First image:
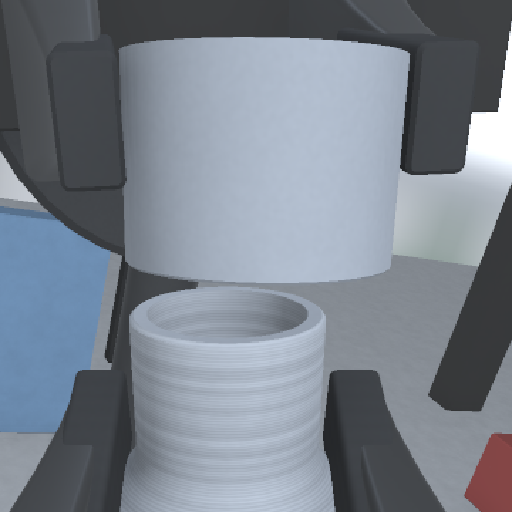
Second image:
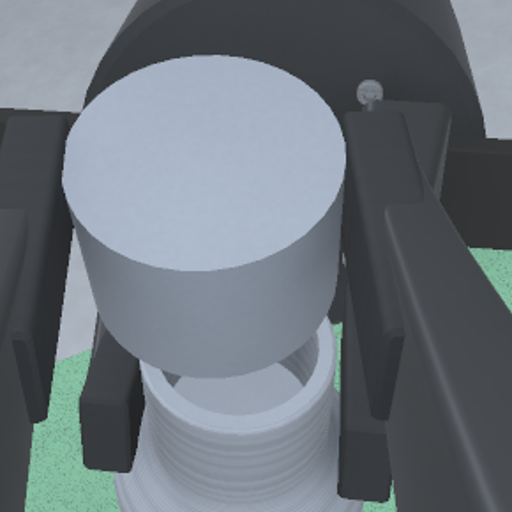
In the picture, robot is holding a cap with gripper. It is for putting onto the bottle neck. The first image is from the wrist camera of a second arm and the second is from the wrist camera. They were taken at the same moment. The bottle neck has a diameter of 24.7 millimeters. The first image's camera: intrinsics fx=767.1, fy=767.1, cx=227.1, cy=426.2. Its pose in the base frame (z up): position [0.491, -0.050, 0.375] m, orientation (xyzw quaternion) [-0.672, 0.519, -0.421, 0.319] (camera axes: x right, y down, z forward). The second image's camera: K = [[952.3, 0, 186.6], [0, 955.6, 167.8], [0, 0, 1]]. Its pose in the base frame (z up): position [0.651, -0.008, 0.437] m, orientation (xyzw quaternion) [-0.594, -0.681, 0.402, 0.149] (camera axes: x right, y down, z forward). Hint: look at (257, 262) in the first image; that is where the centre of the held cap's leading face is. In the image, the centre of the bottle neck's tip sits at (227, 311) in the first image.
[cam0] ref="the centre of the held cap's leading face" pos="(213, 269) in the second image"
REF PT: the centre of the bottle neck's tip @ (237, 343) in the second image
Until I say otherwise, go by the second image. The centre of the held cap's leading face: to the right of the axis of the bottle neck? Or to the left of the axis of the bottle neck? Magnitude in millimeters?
Left, 2.6 mm

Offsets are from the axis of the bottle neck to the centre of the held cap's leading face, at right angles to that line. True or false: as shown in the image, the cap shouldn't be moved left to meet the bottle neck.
True

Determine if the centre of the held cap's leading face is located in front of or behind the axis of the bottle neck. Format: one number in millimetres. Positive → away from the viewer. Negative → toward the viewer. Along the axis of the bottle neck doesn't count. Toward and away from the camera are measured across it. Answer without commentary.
5.7

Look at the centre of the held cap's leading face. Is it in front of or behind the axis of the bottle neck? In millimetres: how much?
Behind, 5.7 mm

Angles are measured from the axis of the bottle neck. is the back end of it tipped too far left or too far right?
left

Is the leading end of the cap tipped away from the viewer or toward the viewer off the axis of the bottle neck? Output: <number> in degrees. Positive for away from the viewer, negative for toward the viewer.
4.8

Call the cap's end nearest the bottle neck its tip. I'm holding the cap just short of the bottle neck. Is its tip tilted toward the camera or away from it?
Away from the camera.
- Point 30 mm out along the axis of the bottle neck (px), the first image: (227, 45)
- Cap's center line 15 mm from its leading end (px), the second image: (205, 191)
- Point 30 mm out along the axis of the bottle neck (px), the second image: (233, 171)
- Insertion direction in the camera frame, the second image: [0.05, 0.71, 0.70]
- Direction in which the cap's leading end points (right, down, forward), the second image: [0.08, 0.65, 0.76]
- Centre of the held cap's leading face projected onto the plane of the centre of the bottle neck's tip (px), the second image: (215, 306)
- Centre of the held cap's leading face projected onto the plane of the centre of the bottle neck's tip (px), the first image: (256, 325)

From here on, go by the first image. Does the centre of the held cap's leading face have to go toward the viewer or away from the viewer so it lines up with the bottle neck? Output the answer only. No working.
Away
